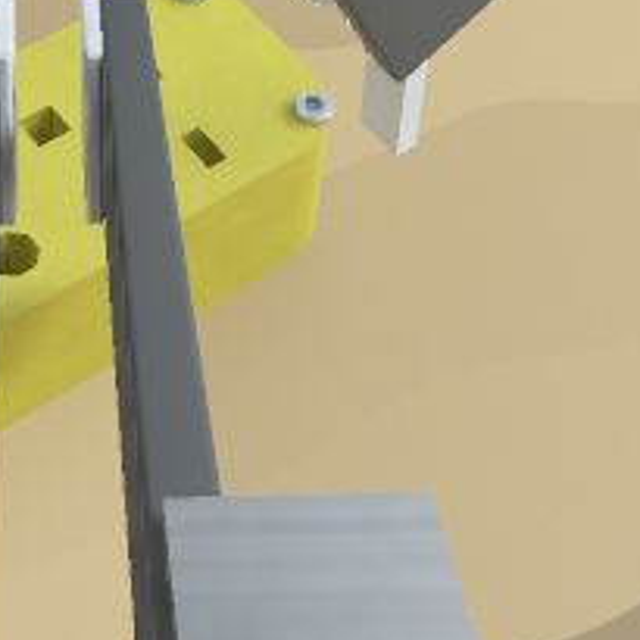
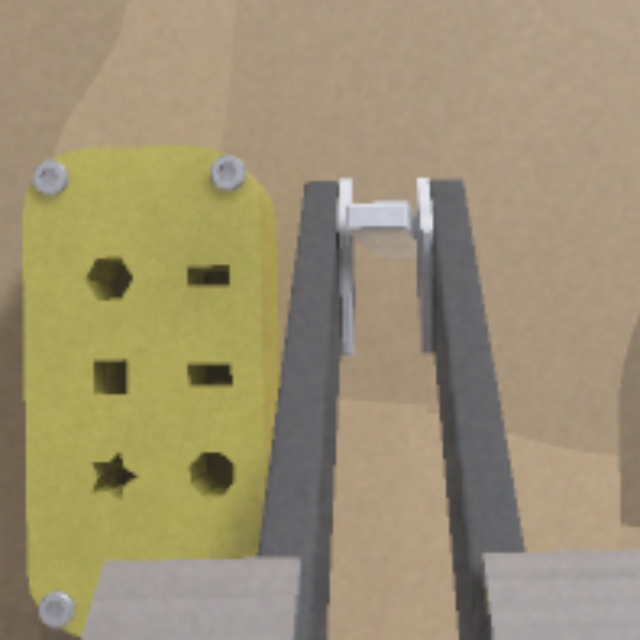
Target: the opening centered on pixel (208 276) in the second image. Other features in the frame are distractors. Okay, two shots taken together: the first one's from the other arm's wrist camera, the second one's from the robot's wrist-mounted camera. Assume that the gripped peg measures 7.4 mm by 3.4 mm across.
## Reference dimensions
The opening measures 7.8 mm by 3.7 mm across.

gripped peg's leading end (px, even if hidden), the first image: [387, 135]
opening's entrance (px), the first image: [203, 147]
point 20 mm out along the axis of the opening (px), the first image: [208, 63]
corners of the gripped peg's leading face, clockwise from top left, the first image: [364, 124], [378, 116], [410, 146], [396, 154]
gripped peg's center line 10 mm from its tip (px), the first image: [393, 84]
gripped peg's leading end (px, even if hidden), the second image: [402, 246]
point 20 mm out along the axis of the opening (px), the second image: [189, 270]
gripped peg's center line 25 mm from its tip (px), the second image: [391, 233]
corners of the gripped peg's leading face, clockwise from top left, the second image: [381, 239], [423, 238], [423, 253], [381, 254]
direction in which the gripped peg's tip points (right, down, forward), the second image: [0.07, 0.04, 1.00]
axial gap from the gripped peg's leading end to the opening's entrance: 37.7 mm
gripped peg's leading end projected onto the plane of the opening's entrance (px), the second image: [405, 261]
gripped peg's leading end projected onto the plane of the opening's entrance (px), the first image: [359, 297]
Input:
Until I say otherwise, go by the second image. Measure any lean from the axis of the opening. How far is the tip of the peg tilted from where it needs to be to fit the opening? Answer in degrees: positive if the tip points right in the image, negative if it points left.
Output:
+2°
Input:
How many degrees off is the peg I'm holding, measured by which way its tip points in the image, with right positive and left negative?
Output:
2°
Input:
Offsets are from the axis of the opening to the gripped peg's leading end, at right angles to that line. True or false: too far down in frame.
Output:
False
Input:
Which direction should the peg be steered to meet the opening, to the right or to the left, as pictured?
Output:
It should be steered to the left.
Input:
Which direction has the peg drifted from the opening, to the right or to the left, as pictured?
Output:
It has drifted to the right.
